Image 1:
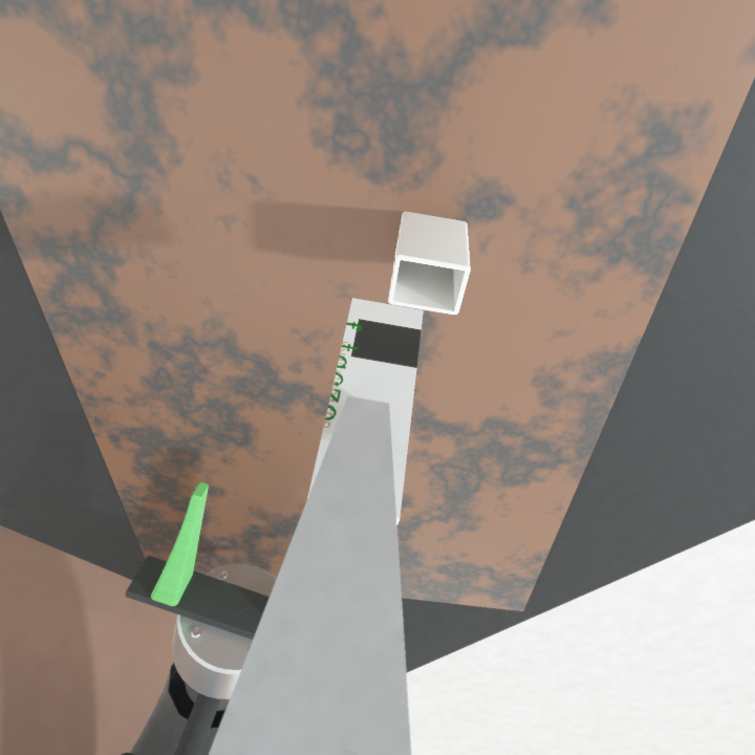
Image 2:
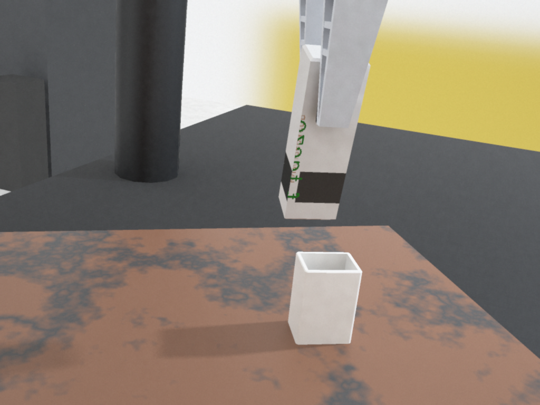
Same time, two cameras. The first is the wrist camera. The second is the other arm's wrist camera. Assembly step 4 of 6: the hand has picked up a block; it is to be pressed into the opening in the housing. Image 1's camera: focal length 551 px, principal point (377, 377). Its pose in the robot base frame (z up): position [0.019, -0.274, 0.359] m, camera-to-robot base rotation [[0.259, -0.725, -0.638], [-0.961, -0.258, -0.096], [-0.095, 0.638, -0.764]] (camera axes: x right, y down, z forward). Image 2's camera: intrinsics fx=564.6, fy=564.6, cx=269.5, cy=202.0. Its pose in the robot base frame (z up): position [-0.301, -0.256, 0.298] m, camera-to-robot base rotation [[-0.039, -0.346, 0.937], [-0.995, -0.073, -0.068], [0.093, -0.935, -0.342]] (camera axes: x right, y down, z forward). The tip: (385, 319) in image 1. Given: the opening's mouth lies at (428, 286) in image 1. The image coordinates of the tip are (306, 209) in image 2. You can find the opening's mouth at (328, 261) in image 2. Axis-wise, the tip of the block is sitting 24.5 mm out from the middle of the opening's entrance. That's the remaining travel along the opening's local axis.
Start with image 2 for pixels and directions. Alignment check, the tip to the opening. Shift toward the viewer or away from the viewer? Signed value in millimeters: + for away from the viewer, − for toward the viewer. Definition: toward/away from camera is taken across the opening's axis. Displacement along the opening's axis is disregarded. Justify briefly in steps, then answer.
Image 2: tip at (306, 209), opening at (328, 261)
Image 1: tip at (385, 319), opening at (428, 286)
Let g be the gap along the axis, d the offset away from image 2's camera, and s the offset to the right in image 2
s ≈ -12.5 mm
In image 2 it looks 20.3 mm out along the axis: 0.9 g + 0.43 d + 0.01 s = 20.3
In image 1 it looks 10.8 mm out along the axis: 0.51 g - 0.78 d + 0.37 s = 10.8
Solving: g = 24.5 mm, d = -3.8 mm
Final answer: 3.8

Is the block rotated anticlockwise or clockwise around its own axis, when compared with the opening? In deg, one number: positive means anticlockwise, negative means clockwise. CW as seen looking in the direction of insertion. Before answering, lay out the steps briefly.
Across its tip, its midline runs from (283, 209) to (328, 210)
Matched to the opening, that would run from (283, 209) to (328, 210)
So it's rolled about 0°
Final answer: 0

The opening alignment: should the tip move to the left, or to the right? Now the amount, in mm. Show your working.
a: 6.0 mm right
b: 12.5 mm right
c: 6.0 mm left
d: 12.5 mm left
Tip at (306, 209), opening at (328, 261)
Gap along the axis ≈ 24.5 mm
Pushed straight in, it lands at (299, 261)
Its miss has a component of 28.3 px to the left
Scale that way ≈ 2.27 px/mm
Offset = 28.3 / 2.27 = 12.5 mm
Final answer: b

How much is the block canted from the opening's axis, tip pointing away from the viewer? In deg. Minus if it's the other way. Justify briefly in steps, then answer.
If it were straight, the block would be seen about 70° from end-on
It's seen about 57° from end-on
Its rear end leans 70 - 57 = 13° toward the viewer, so its tip points away from the viewer
Final answer: 13

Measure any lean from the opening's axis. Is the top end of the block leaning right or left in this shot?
Right.

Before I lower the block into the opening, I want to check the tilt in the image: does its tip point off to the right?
No
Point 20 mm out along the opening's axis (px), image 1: (426, 318)
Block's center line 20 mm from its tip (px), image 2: (313, 169)
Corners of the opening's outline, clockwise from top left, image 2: (299, 253), (347, 253), (358, 270), (308, 270)
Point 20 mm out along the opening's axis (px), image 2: (334, 219)
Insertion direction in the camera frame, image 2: [-0.09, 0.94, 0.34]
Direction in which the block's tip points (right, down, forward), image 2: [-0.12, 0.83, 0.55]
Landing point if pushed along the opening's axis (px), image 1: (391, 280)

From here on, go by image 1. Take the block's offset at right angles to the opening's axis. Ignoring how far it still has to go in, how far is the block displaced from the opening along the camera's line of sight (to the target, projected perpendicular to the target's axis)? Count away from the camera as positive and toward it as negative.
-1.0 mm

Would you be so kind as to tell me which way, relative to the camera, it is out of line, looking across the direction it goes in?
Toward the camera

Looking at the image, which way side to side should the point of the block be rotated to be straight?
Left

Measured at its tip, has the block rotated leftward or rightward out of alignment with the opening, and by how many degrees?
Rightward, 2°
